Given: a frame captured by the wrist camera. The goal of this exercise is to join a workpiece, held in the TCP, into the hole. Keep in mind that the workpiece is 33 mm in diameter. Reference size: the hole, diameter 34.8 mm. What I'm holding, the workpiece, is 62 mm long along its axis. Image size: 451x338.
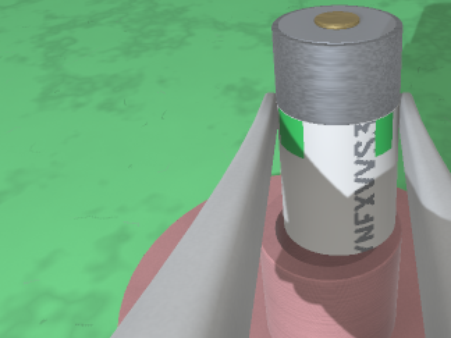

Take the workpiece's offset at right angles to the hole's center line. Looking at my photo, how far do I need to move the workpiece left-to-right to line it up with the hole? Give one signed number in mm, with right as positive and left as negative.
-2.9 mm

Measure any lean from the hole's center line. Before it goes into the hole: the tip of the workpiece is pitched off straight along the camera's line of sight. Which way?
Toward the lens

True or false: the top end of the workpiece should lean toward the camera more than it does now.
True

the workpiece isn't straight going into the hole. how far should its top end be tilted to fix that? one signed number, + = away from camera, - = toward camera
-6°

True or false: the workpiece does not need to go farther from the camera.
False

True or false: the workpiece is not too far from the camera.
True
